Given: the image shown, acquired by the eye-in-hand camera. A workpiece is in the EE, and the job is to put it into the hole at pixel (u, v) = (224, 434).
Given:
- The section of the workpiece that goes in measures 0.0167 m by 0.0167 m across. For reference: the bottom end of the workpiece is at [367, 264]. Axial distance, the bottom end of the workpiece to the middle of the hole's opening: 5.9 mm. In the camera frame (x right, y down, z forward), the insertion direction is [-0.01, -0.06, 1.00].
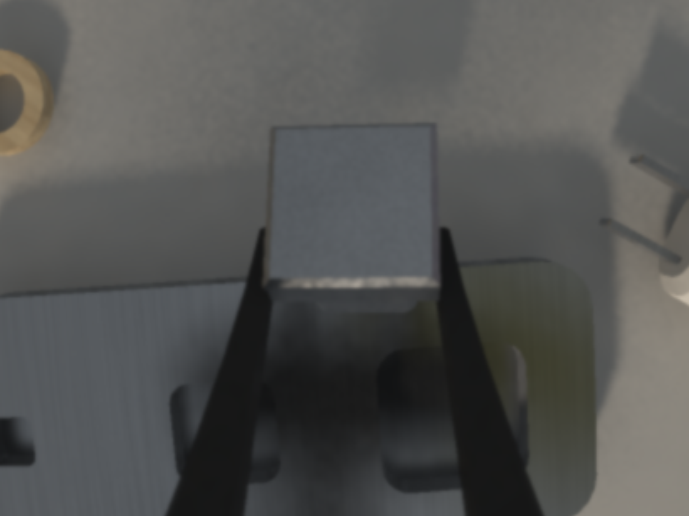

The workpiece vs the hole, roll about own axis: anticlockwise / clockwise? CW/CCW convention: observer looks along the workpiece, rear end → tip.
clockwise
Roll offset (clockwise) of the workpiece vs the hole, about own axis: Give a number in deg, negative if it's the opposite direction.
4
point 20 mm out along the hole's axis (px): [208, 466]
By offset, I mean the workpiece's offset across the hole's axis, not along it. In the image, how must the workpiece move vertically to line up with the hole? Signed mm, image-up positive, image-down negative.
-30.7 mm
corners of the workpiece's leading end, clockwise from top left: [318, 217], [417, 216], [417, 313], [316, 313]
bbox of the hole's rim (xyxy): [167, 379, 282, 486]
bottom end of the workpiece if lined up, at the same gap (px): [220, 442]
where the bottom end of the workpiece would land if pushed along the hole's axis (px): [366, 262]
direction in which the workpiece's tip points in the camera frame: [0.08, 0.28, 0.96]
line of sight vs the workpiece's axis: 16°
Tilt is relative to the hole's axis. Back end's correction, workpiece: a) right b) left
a
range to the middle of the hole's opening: 16.4 cm
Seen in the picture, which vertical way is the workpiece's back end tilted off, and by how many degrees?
Up, 20°
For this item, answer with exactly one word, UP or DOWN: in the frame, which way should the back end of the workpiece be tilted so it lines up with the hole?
DOWN
